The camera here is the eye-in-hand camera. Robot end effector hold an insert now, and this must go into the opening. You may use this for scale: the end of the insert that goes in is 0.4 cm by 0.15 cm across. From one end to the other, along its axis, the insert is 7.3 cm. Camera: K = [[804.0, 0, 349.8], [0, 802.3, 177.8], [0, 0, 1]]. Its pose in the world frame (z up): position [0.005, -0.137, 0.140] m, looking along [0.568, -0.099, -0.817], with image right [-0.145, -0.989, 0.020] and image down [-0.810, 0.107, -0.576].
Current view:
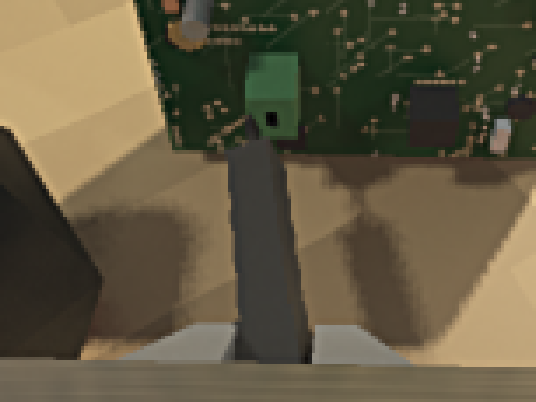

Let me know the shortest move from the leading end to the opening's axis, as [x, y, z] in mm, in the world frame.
[-0.5, -3.1, -2.4]
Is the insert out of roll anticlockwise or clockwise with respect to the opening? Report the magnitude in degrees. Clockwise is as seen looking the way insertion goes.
Hard to tell from this view: probably between 33° clockwise and 24° anticlockwise. I'd look again from closer, or from another side.
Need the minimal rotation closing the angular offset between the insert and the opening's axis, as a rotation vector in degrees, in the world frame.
[-1, -8, -10]
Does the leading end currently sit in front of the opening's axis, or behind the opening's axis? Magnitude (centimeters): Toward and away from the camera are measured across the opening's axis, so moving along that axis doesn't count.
0.20 cm in front
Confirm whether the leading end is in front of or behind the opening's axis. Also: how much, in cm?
0.20 cm in front
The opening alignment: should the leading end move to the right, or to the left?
Right
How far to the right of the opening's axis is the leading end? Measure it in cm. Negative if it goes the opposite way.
-0.34
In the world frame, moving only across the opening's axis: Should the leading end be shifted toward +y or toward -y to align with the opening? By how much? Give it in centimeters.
0.31 cm -y
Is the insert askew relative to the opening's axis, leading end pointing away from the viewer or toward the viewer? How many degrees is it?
9° away
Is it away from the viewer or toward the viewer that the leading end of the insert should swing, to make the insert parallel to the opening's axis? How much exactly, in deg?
9° toward
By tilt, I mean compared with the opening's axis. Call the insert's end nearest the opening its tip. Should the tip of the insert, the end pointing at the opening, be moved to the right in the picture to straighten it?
Yes
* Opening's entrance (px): (271, 119)
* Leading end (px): (251, 121)
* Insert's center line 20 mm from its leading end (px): (261, 208)
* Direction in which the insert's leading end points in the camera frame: [-0.16, -0.73, 0.67]
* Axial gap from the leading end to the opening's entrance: 0.26 cm
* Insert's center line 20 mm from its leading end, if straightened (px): (241, 219)
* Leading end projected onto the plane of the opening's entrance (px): (252, 110)
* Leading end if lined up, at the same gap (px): (270, 131)
